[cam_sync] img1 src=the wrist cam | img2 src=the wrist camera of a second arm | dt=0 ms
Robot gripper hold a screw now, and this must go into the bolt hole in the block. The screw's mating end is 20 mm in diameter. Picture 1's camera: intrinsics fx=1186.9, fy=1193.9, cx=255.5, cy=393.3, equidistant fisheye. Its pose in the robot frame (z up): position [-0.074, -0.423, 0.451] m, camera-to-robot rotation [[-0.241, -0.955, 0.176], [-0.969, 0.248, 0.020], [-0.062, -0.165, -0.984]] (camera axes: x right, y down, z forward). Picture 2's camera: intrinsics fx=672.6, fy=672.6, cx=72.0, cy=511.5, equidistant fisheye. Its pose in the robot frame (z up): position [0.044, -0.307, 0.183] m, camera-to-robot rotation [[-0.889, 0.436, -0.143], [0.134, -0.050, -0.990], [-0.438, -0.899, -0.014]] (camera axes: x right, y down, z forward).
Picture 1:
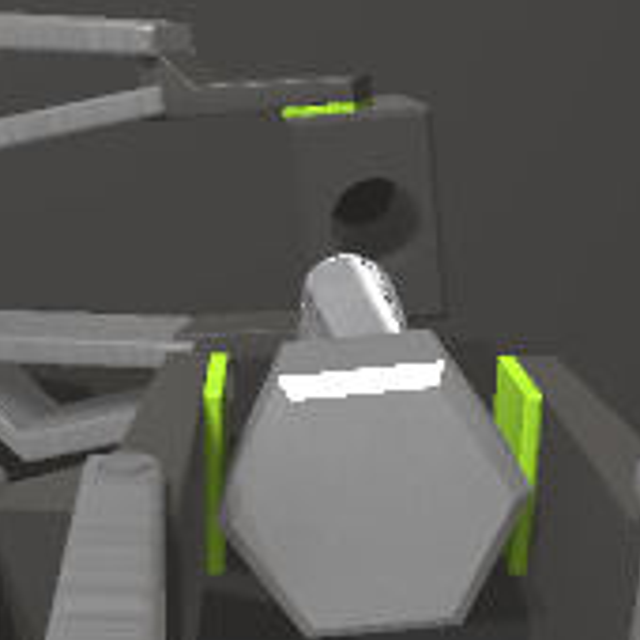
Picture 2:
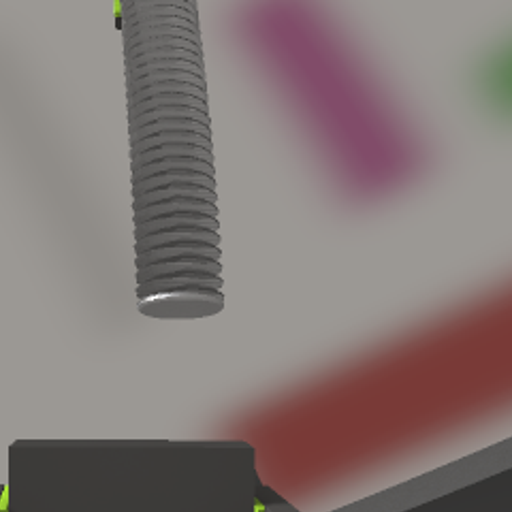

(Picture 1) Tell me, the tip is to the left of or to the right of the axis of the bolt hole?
Left
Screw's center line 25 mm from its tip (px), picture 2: (175, 205)
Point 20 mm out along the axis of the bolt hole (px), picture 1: (384, 237)
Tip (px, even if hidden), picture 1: (347, 300)
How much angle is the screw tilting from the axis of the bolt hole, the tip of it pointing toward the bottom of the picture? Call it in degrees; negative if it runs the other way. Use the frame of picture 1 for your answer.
+0.9
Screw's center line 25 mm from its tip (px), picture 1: (350, 325)
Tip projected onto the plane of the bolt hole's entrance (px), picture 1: (340, 273)
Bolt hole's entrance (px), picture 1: (377, 224)
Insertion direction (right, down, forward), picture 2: [0.00, 1.00, 0.02]
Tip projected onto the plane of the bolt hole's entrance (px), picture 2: (183, 443)
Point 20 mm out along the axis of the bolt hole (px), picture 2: (129, 359)
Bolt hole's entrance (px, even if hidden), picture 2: (129, 446)
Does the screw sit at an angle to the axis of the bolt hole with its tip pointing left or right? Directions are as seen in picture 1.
Right
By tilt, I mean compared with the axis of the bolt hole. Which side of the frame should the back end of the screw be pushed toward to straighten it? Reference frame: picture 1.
Right
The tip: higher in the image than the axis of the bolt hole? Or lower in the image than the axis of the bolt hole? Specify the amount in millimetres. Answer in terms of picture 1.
12 mm lower
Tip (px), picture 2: (180, 309)
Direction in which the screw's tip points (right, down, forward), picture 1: [0.05, -0.27, 0.96]
